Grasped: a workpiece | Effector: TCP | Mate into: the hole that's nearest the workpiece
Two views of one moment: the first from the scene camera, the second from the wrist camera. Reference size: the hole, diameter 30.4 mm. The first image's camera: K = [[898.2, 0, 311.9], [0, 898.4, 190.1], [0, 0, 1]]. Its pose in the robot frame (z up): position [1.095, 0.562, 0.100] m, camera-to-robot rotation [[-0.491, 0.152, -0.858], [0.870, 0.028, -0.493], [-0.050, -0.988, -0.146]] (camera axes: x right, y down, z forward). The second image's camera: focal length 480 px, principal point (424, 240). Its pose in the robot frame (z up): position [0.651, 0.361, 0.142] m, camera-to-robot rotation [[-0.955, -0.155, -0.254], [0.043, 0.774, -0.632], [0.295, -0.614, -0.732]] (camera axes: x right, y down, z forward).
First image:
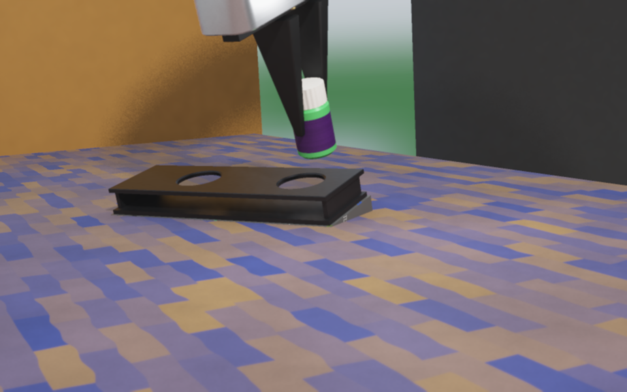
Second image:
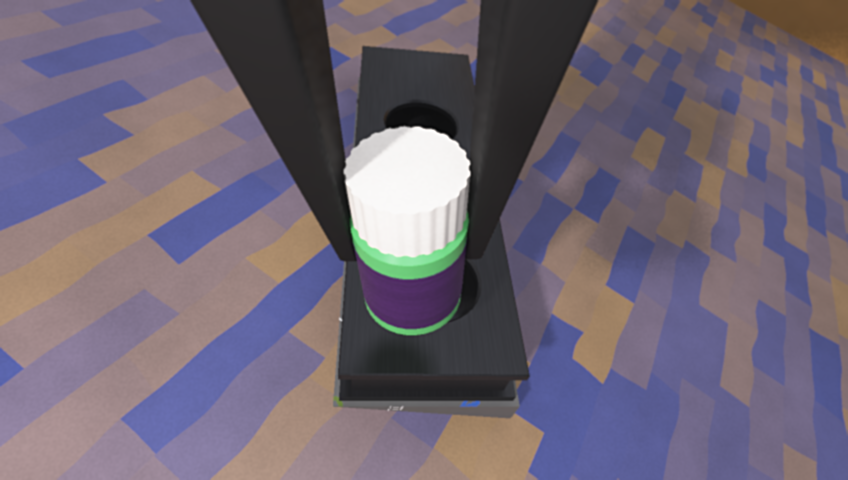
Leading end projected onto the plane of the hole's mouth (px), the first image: (322, 185)
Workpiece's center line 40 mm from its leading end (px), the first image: (305, 90)
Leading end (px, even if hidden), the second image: (412, 295)
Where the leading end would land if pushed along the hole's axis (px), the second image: (405, 336)

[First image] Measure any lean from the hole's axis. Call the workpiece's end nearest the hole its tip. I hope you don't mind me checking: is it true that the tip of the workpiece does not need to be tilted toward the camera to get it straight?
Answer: No
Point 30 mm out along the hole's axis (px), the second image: (445, 215)

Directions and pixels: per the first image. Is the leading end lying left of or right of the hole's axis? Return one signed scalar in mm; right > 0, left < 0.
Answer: 12.9

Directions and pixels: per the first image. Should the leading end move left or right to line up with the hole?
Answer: Left

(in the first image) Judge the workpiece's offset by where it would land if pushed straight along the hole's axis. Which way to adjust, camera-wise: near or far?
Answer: Far.

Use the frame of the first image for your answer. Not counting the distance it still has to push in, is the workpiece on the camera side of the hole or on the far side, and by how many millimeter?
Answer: On the camera side, 17.9 mm.
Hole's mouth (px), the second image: (431, 279)
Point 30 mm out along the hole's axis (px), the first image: (294, 135)
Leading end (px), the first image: (317, 152)

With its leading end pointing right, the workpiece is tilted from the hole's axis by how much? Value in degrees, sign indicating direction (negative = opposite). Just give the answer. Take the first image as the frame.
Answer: 3
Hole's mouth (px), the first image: (301, 180)
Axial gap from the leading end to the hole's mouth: 21.6 mm
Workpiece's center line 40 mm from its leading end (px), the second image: (407, 182)
